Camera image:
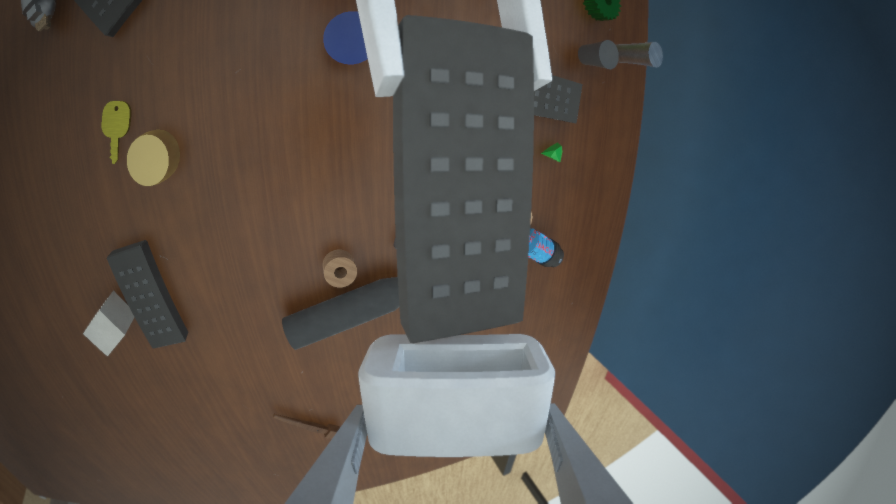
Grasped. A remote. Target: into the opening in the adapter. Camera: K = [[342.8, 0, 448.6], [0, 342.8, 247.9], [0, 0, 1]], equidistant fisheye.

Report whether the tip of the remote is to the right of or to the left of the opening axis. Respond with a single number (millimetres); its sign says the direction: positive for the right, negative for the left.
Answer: -1
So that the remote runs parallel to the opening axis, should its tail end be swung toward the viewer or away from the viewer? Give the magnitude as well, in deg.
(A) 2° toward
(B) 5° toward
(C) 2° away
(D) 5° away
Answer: D
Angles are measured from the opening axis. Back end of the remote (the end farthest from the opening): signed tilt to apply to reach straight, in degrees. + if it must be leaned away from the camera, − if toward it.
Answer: 5°
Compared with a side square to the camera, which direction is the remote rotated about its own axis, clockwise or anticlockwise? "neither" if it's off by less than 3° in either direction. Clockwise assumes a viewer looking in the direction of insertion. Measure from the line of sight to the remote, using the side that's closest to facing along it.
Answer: Anticlockwise
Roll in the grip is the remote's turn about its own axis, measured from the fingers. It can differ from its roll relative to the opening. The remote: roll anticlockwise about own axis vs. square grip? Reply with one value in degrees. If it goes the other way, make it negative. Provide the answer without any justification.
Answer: -1
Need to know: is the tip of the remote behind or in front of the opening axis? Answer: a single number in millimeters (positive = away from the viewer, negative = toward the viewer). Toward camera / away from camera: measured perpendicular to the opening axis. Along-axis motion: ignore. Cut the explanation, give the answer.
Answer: 10
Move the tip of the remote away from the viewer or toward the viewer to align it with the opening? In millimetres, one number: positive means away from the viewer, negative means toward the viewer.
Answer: -10
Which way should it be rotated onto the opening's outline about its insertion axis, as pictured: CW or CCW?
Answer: CW
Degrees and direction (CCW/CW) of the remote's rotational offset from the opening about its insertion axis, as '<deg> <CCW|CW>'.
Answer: 20 CCW
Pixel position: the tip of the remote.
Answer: (462, 325)
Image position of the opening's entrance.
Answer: (464, 357)
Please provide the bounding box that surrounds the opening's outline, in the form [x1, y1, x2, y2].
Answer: [397, 345, 532, 368]
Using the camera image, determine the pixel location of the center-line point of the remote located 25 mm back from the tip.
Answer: (463, 254)
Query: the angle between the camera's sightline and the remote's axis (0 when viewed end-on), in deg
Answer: 61
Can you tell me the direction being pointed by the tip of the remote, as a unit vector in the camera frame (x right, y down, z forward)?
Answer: [0.00, 0.96, 0.28]
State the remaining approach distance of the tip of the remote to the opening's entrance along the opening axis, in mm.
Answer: 7 mm
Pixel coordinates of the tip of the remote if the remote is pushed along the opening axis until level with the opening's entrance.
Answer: (462, 343)
